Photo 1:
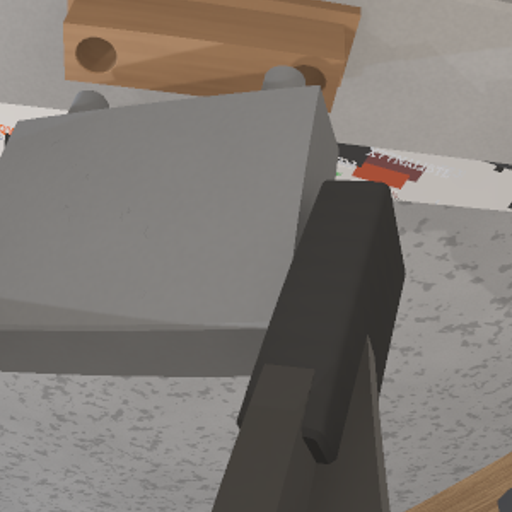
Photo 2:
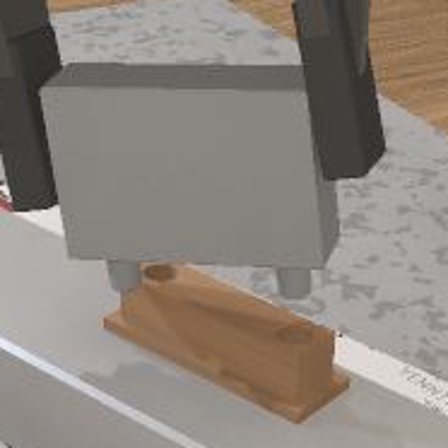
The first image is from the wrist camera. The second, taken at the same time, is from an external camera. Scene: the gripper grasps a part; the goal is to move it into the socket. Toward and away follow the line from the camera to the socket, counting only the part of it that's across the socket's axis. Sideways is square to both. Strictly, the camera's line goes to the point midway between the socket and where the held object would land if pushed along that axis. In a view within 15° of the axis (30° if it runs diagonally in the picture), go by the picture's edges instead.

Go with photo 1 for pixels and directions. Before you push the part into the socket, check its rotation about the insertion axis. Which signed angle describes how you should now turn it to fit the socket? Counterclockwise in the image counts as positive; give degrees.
-24°
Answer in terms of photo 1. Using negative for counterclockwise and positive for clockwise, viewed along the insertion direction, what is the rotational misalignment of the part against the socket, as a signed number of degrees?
-24°
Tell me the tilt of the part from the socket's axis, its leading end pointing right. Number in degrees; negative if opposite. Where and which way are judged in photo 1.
+6
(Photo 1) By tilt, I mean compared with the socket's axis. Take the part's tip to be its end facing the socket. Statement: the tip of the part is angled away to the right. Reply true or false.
true
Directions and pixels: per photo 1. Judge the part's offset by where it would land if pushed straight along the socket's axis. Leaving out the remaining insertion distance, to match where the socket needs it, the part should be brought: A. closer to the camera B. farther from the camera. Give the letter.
A
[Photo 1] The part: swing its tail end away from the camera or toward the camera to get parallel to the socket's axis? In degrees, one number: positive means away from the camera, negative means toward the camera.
-5
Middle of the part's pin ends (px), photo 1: [183, 89]
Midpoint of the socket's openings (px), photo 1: [199, 68]
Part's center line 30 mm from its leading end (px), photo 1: [121, 293]
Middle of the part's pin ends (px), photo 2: [210, 289]
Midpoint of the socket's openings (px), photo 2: [225, 301]
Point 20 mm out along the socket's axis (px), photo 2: [229, 190]
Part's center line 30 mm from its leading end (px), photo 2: [187, 118]
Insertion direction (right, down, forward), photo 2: [-0.08, 0.93, 0.37]
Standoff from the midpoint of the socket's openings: 2 mm
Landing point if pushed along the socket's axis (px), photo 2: [210, 302]
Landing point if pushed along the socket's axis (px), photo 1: [186, 78]
